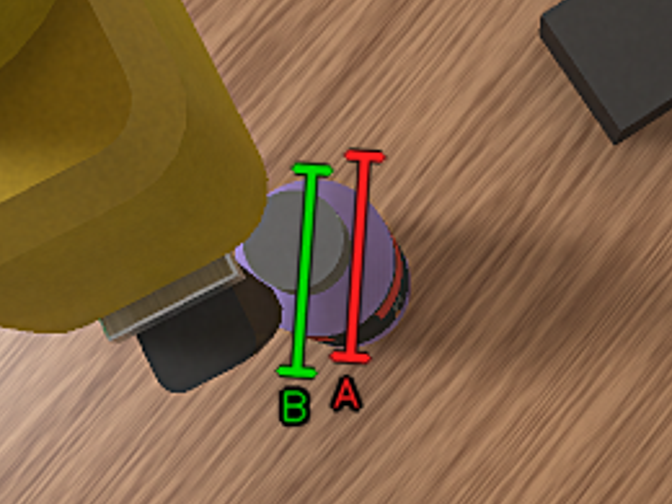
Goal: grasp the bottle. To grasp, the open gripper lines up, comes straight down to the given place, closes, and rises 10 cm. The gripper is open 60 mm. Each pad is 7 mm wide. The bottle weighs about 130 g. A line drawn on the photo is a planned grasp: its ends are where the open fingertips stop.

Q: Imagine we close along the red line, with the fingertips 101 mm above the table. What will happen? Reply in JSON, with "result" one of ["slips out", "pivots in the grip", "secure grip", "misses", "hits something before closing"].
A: {"result": "slips out"}
